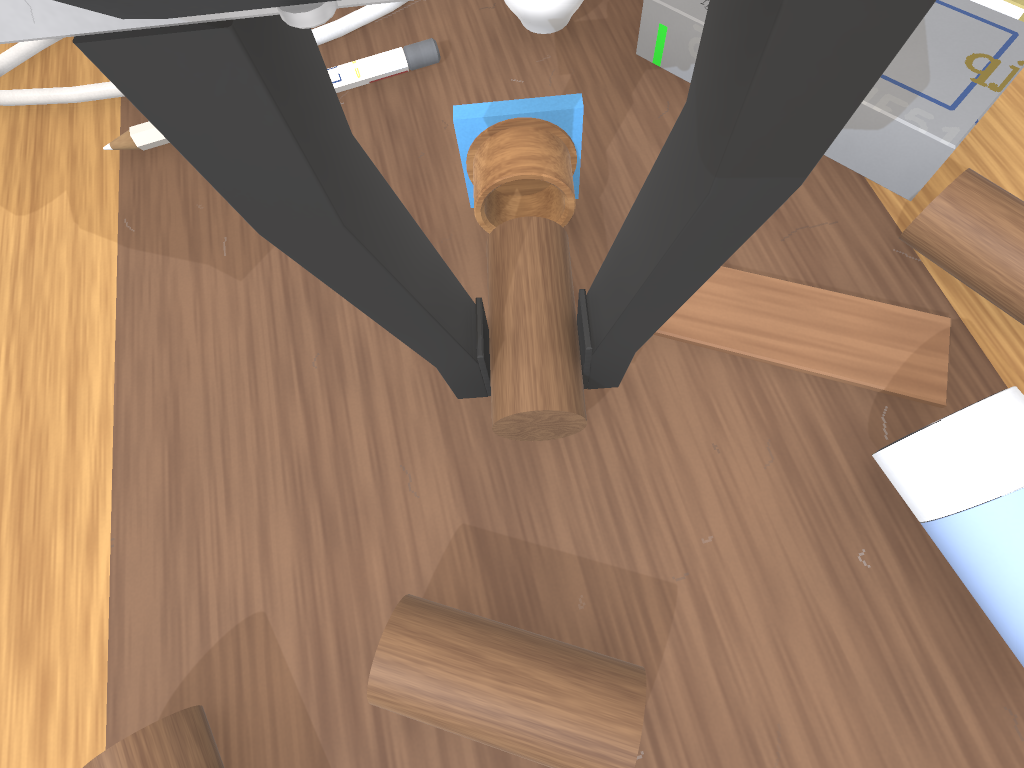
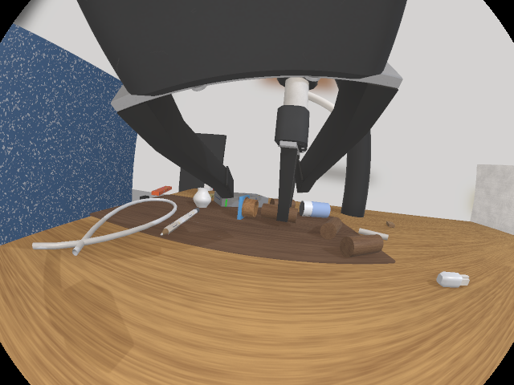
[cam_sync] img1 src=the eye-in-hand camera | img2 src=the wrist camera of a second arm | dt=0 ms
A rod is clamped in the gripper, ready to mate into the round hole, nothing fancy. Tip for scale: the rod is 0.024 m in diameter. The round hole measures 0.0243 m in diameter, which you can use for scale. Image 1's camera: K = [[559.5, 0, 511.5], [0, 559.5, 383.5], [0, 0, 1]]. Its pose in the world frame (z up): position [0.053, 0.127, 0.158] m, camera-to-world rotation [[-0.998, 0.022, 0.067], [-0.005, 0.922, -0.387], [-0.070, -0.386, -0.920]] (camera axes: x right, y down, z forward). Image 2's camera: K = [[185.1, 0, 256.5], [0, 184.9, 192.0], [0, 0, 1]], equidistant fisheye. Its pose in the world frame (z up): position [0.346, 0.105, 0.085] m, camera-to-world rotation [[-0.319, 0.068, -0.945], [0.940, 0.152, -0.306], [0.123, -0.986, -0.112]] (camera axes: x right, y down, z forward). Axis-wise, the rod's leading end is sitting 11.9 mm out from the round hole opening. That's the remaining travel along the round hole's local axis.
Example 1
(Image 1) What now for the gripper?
It's lined up and straight, so guide it straight in.
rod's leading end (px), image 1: (527, 243)
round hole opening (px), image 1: (525, 211)
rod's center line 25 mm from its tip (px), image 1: (532, 318)
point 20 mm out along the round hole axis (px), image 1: (529, 267)
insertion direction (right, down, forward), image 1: [-0.05, -0.92, 0.39]
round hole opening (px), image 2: (255, 208)
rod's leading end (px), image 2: (262, 210)
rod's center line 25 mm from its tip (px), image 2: (277, 212)
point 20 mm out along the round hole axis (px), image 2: (267, 211)
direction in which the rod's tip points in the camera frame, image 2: [-0.95, -0.14, 0.26]
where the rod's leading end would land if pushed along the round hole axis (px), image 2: (255, 209)
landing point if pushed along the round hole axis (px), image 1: (525, 211)

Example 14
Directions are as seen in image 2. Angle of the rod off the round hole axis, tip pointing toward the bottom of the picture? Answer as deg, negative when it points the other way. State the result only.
0
